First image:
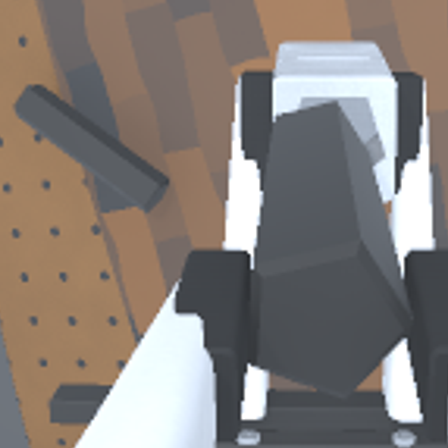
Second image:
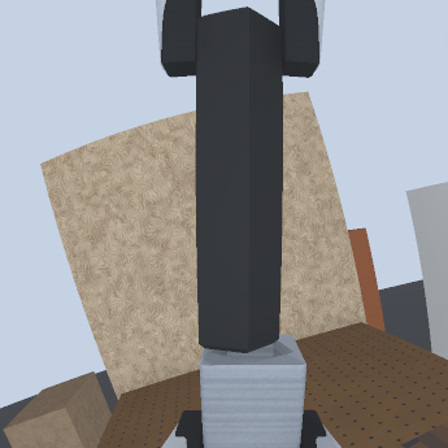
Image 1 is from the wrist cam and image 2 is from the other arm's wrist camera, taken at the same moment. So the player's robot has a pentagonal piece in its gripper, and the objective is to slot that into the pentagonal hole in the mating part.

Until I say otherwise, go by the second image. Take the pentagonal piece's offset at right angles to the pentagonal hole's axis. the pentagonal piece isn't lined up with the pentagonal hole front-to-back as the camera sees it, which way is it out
forward, toward the camera

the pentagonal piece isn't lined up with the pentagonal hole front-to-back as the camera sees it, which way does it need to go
back, away from the camera

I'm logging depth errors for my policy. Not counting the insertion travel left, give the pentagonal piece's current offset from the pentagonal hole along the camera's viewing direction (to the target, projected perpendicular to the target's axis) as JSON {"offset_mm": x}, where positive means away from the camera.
{"offset_mm": -1}

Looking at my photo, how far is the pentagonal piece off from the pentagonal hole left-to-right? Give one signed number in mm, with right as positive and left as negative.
-3 mm

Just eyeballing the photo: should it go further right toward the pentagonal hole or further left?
It should go further right.
